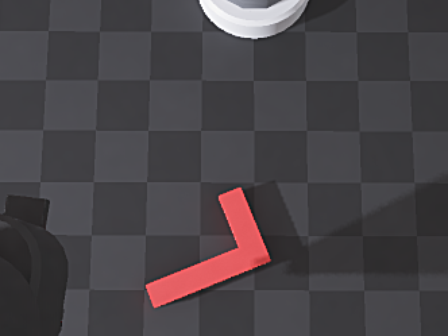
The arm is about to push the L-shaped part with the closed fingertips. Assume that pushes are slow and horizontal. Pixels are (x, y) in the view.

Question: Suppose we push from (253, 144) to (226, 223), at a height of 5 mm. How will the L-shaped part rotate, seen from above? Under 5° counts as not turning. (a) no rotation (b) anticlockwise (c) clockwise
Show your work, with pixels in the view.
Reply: In the view, it goes mostly down.
The center of mass is at (218, 255).
The push's line passes through the center of mass.
Pushing down, through the center of mass, slides it with almost no turn.
Answer: a
